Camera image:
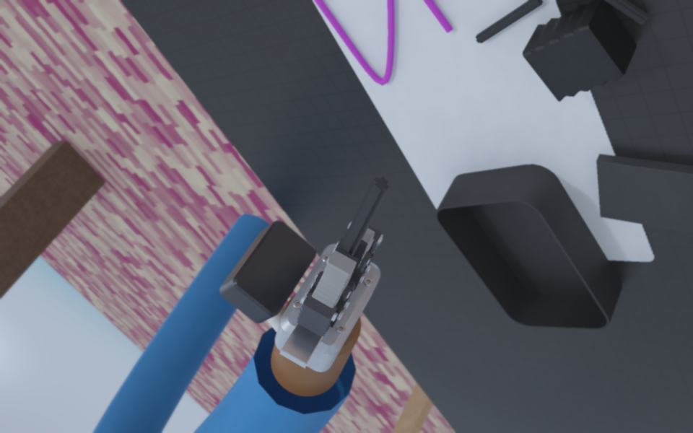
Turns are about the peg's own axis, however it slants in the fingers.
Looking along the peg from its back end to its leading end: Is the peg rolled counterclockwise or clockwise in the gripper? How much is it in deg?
10 deg counterclockwise

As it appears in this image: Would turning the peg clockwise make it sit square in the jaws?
No
